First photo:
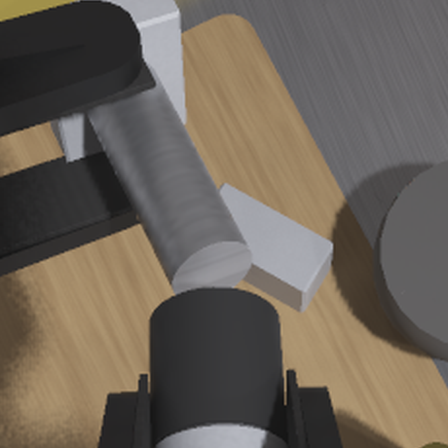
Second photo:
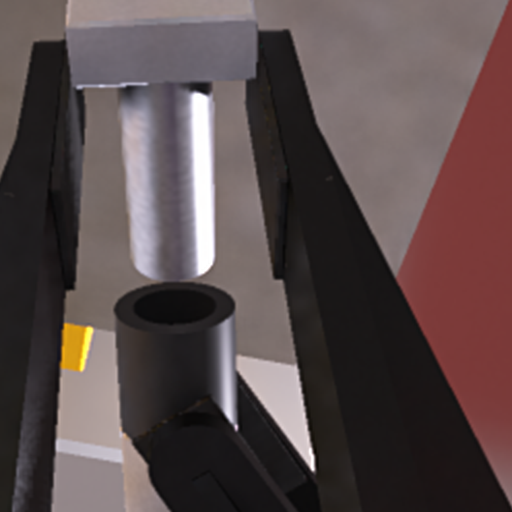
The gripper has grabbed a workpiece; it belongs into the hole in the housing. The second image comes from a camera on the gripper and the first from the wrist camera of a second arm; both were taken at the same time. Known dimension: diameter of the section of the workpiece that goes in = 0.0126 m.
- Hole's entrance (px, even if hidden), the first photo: (214, 325)
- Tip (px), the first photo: (212, 272)
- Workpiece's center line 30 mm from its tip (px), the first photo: (136, 122)
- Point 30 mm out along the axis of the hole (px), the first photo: (207, 154)
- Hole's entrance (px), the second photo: (174, 306)
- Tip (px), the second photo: (173, 252)
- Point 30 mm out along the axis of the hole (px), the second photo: (167, 113)
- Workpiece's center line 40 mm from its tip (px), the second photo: (160, 13)
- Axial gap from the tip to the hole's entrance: 8.8 mm
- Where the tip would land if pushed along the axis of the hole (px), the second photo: (174, 306)
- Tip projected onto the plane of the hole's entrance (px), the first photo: (214, 325)
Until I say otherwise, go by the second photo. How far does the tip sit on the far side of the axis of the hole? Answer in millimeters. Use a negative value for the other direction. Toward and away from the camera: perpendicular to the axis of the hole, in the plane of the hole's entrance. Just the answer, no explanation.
+0.1
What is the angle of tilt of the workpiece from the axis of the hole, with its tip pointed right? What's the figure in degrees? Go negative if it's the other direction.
+0.6
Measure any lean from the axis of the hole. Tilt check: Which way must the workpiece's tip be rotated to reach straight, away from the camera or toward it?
The tip must be rotated 21.0° toward the camera.
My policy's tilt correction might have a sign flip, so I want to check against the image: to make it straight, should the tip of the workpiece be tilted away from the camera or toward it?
The tip should be tilted toward the camera.
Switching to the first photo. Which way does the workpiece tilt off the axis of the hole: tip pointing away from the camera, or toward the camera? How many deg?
Toward, 0.7 degrees
